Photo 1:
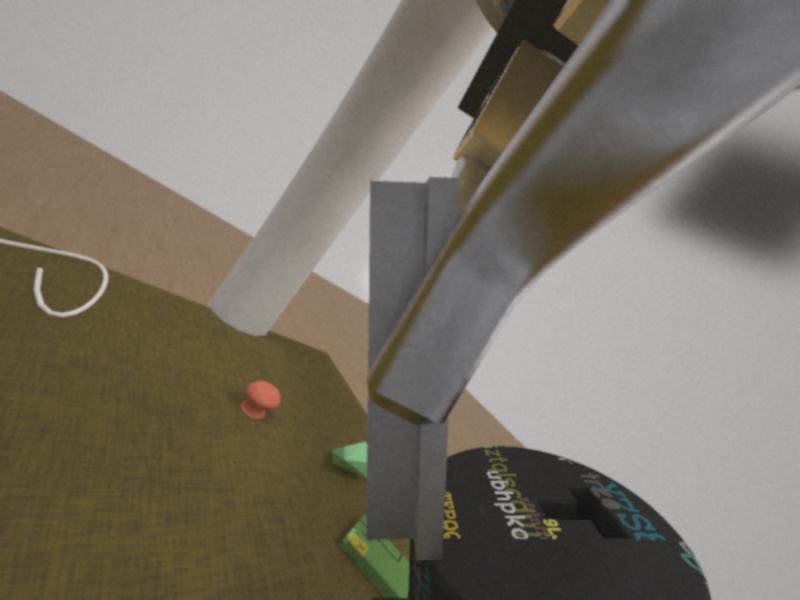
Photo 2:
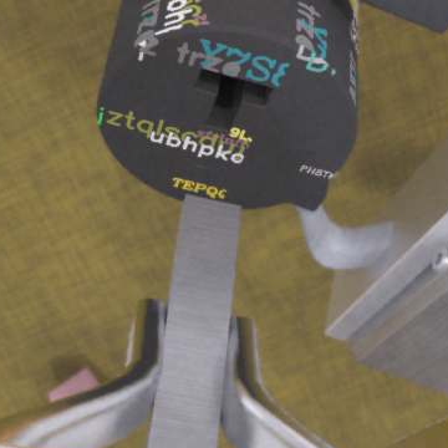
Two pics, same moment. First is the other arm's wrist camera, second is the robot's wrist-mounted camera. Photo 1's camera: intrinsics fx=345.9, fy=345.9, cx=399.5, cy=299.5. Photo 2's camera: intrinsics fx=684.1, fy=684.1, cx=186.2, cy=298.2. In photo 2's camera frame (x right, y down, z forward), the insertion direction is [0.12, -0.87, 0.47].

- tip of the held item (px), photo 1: (401, 529)
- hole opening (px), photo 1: (574, 509)
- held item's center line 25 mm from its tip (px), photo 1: (405, 371)
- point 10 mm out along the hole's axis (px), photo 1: (580, 453)
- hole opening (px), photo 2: (227, 105)
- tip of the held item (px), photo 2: (207, 215)
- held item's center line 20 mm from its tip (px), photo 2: (195, 308)
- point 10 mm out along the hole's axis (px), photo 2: (220, 155)
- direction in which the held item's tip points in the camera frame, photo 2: [0.12, -0.87, 0.47]
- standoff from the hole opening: 0.2 mm
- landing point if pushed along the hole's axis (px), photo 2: (207, 215)
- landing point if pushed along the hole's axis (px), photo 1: (401, 530)
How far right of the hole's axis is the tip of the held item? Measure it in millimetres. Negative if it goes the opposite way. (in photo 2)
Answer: -0.9
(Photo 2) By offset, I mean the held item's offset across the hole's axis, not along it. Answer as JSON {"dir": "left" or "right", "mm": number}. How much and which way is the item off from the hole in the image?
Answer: {"dir": "left", "mm": 0.9}
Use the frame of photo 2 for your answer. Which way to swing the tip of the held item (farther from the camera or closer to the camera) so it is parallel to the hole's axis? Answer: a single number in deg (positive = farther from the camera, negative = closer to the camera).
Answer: 0
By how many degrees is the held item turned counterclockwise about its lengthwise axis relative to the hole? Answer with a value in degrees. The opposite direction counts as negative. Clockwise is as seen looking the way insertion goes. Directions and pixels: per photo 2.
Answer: 2
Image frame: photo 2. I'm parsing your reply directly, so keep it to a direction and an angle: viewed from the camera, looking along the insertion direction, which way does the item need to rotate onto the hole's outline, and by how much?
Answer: clockwise 2°
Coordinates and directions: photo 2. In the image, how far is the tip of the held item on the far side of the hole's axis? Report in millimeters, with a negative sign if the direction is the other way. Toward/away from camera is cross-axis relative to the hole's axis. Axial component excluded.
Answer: 29.3
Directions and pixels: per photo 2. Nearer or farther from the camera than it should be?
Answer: farther
